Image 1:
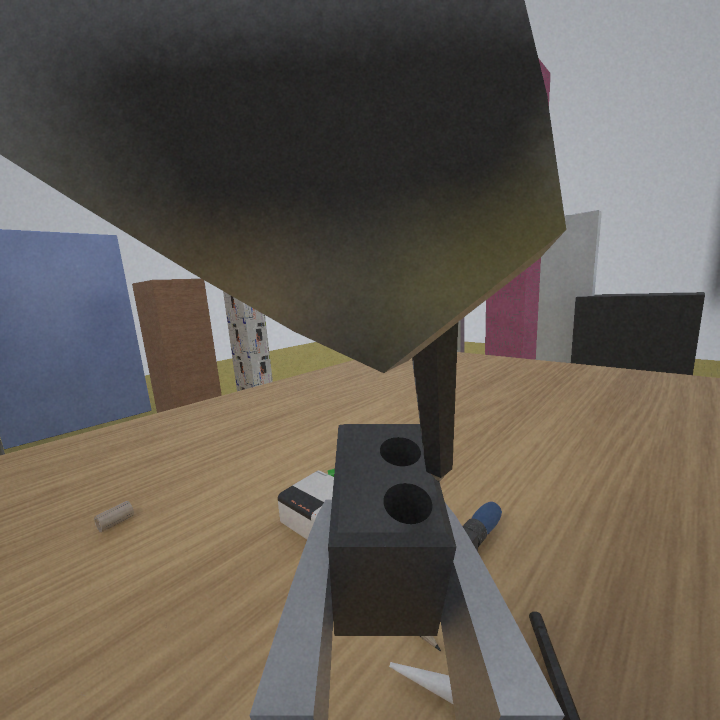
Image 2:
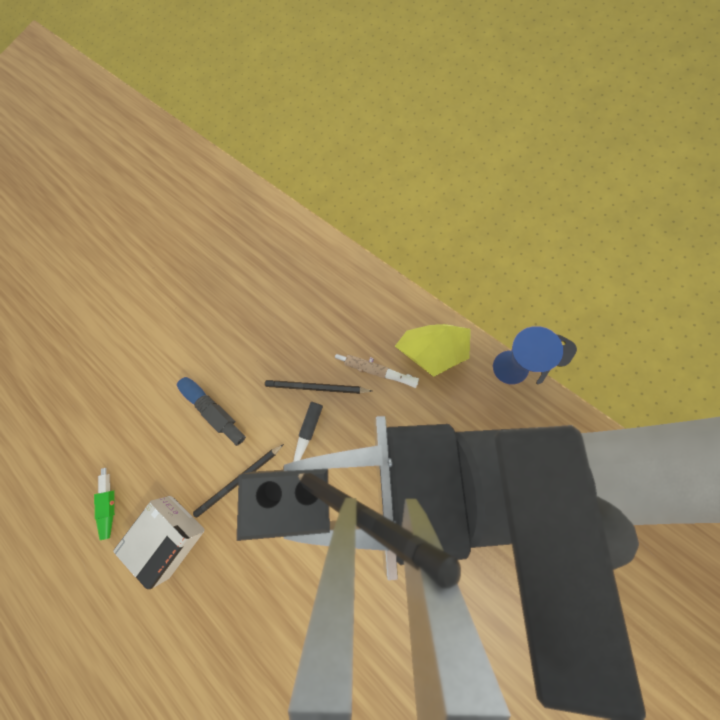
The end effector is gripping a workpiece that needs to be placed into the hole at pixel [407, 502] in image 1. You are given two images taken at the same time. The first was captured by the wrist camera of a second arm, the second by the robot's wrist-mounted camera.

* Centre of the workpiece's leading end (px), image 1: [438, 480]
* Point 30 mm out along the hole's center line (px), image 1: [416, 415]
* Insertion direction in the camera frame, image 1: [0.00, 0.88, 0.48]
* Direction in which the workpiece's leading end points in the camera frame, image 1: [0.19, 0.62, 0.76]
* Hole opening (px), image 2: [307, 491]
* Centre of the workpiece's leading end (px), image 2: [298, 474]
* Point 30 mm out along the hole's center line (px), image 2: [305, 497]
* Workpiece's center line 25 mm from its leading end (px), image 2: [316, 486]
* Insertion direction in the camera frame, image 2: [-0.11, 0.28, 0.95]
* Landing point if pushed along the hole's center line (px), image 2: [299, 474]
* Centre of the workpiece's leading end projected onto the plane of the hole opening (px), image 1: [437, 489]

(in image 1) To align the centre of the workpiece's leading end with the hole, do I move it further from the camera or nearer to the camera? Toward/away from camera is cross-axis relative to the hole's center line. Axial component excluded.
Nearer

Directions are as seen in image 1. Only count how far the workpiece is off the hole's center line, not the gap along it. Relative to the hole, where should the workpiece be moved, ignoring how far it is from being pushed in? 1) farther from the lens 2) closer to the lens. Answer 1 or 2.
2

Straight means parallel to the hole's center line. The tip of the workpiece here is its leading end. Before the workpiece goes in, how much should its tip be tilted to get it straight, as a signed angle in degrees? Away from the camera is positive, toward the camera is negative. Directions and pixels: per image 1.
-24°

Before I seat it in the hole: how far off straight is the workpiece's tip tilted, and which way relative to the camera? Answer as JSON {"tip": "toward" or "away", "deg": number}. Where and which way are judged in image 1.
{"tip": "away", "deg": 24}

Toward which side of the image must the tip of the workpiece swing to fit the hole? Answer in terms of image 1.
Left

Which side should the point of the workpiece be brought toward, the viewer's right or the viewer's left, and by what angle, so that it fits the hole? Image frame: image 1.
The viewer's left, 5°

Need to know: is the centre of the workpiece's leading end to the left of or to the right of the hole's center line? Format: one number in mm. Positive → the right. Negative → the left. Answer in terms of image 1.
7.6

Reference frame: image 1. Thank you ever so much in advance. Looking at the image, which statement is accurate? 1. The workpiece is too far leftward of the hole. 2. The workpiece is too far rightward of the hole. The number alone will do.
2

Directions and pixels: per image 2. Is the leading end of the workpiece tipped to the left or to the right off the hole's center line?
Left

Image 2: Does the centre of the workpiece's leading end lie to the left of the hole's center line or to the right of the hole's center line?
Left

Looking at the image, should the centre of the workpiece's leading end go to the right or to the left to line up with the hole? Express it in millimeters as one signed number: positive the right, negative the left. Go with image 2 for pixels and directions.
4.8

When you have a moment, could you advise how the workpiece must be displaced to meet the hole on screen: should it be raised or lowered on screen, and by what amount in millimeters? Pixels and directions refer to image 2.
Lowered, 8.7 mm

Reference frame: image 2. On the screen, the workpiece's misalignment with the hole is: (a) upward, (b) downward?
(a) upward
